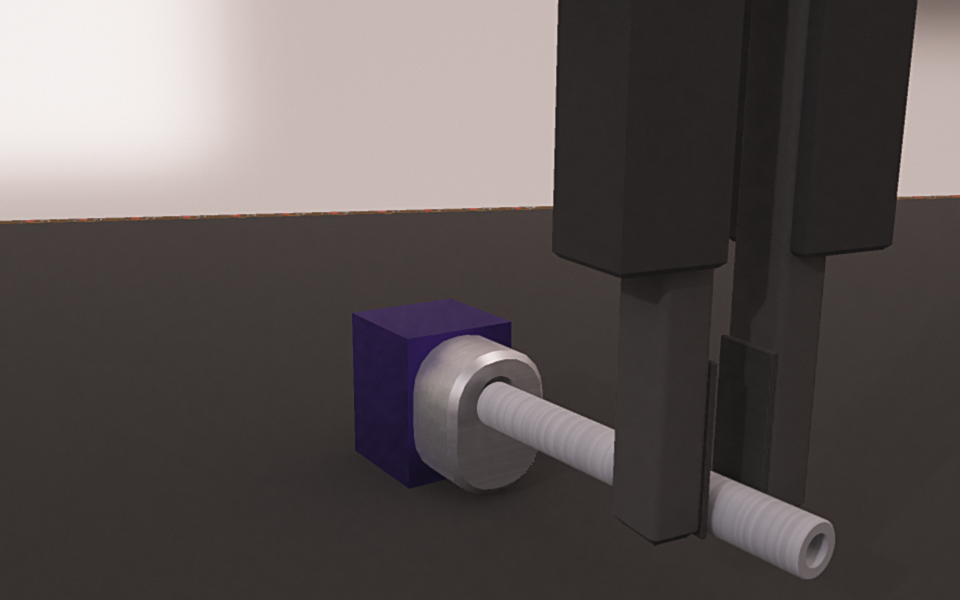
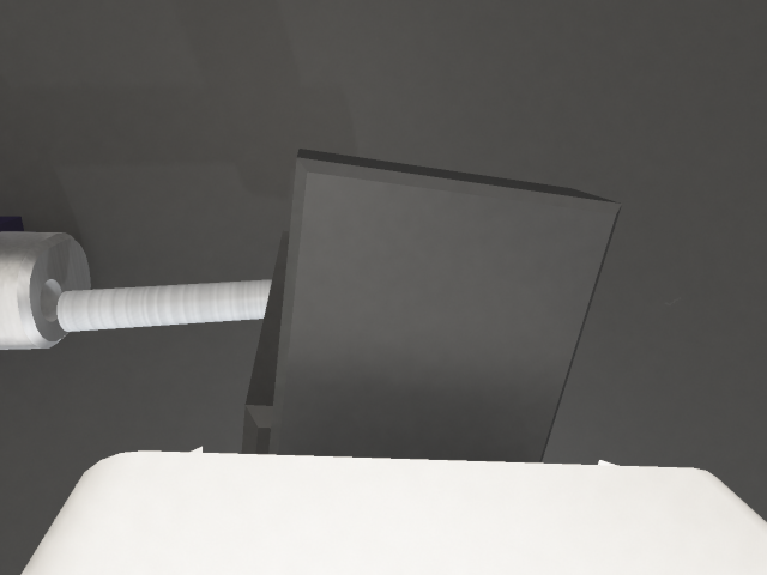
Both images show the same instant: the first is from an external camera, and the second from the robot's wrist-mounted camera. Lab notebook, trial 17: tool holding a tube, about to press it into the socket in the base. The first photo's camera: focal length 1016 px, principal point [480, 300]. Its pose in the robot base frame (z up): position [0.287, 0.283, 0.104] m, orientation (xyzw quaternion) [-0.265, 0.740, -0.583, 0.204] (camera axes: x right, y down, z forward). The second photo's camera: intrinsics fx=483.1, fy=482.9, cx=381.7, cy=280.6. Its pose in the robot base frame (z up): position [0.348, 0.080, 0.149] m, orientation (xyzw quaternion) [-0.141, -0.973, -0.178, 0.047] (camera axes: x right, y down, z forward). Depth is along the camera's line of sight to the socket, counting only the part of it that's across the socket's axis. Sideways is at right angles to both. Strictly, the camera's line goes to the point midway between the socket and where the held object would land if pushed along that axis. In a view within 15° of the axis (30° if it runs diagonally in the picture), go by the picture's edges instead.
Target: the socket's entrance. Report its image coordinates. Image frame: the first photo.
[497, 398]

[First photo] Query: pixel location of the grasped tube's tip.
[495, 403]

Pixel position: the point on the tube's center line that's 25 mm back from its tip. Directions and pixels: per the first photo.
[567, 437]

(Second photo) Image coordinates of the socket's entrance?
[51, 300]

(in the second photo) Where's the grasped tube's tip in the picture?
[67, 311]

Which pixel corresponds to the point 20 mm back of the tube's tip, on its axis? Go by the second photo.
[150, 306]

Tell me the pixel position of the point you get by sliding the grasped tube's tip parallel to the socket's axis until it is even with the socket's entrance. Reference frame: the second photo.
[53, 311]

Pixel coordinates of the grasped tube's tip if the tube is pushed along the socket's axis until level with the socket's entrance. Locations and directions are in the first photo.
[487, 399]

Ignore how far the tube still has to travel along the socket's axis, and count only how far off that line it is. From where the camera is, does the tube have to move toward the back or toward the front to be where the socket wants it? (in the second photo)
front

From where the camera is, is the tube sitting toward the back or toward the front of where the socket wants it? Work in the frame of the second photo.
back

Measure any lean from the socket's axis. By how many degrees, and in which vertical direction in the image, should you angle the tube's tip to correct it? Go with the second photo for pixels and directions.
3° up

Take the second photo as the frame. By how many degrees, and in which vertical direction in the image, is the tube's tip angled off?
3° down

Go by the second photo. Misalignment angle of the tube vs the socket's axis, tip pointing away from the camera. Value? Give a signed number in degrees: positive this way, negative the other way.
1

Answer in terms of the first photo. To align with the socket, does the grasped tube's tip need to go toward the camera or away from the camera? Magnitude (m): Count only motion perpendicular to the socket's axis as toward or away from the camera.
0.0026 m away

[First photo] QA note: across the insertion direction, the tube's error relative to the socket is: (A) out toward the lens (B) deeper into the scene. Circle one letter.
A
